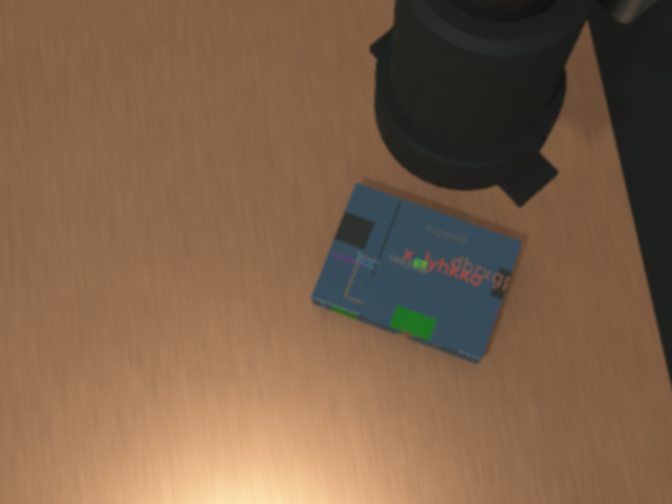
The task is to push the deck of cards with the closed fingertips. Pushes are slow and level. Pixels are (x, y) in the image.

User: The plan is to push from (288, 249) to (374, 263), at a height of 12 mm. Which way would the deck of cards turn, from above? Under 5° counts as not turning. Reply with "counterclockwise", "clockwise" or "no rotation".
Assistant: no rotation

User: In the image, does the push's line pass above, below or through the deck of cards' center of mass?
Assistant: Through it

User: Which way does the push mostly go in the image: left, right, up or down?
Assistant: right
